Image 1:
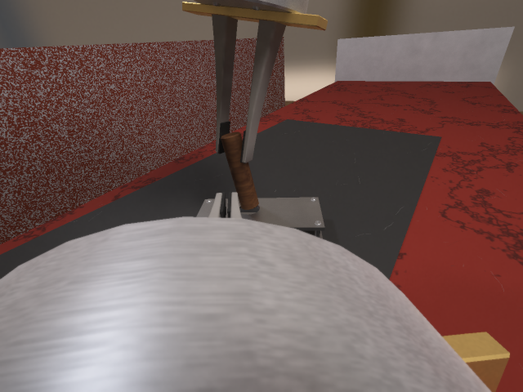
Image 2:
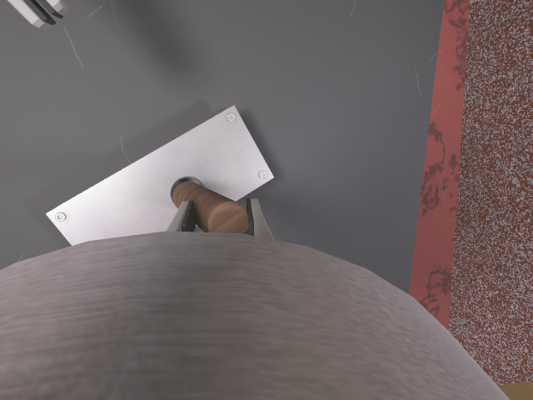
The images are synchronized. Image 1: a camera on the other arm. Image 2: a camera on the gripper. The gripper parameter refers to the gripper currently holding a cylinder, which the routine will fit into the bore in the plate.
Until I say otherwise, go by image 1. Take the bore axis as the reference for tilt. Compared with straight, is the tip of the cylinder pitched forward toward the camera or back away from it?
The tip is pitched forward toward the camera.
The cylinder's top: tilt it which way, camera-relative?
Toward the camera.
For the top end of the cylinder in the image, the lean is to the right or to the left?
left
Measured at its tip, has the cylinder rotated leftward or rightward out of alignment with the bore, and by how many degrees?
Rightward, 9°
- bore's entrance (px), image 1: [249, 208]
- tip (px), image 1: [250, 205]
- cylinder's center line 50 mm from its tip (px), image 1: [237, 160]
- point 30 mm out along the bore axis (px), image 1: [246, 183]
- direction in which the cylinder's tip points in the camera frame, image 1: [0.22, 0.89, 0.40]
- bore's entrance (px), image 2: [188, 193]
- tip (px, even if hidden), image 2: [188, 196]
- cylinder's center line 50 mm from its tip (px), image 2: [212, 212]
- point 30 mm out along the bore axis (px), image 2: [191, 202]
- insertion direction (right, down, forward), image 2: [-0.27, -0.18, 0.95]
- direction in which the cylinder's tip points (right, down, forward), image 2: [-0.44, -0.16, 0.88]
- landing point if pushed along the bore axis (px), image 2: [187, 195]
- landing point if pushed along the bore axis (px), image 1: [250, 208]
